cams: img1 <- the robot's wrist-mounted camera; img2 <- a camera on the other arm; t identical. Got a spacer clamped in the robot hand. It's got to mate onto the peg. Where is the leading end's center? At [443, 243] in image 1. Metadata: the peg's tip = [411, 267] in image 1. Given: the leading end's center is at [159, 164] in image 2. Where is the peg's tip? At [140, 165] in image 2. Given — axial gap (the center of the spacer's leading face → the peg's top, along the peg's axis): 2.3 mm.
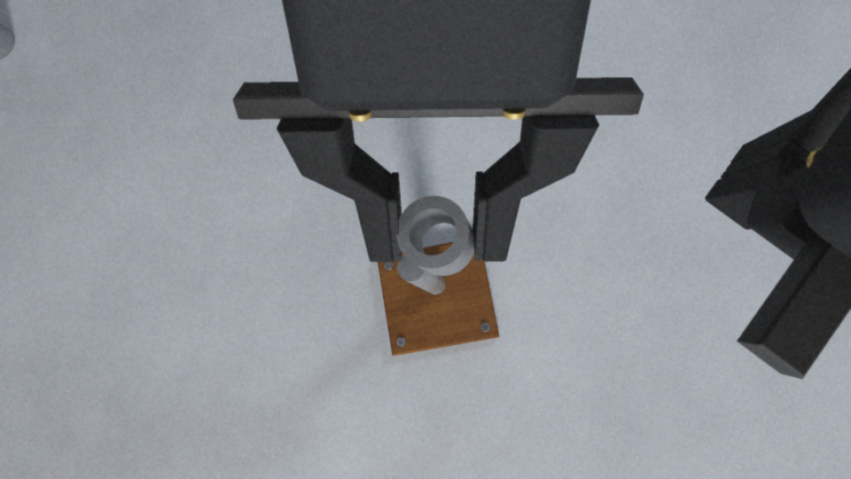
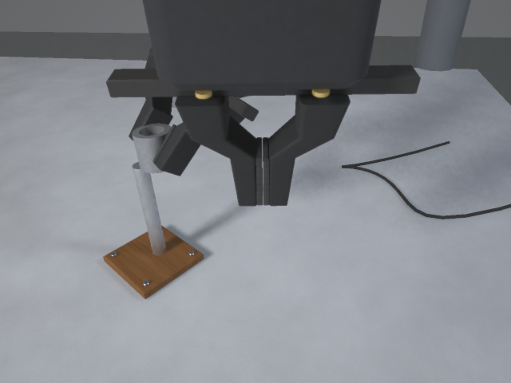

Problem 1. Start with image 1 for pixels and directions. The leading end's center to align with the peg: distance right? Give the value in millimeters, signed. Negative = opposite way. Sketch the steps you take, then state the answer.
Leading end at [443, 243], peg at [411, 267]
Gap along the axis ≈ 2.3 mm
Pushed straight on, it lands at [443, 244]
Its miss has a component of 32.8 px right
Scale that way ≈ 3.05 px/mm
Offset = 32.8 / 3.05 = 10.8 mm
Answer: -10.8
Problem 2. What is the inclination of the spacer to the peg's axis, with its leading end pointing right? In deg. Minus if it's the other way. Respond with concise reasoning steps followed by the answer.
Leading end at [443, 243]
20 mm back along its center line: [432, 232]
If it were straight, that would be at [435, 231]
The difference has a component of 3.1 px left
At about 3.53 px/mm, that's 3.1 / 3.53 = 0.9 mm
Its back end leans asin(0.9 / 20) = 3° that way, so its leading end points right
Answer: 3
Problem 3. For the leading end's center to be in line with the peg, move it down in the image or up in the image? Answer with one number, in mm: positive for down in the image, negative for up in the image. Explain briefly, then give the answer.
Leading end at [443, 243], peg at [411, 267]
Gap along the axis ≈ 2.3 mm
Pushed straight on, it lands at [443, 244]
Its miss has a component of 21.9 px up in the image
Scale that way ≈ 3.05 px/mm
Offset = 21.9 / 3.05 = 7.2 mm
Answer: 7.2
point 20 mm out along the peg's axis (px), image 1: [399, 259]
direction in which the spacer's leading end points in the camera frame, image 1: [0.18, 0.16, 0.97]
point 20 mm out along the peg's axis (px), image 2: [133, 133]
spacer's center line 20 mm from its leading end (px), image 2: [151, 131]
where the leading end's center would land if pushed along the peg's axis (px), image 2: [159, 168]
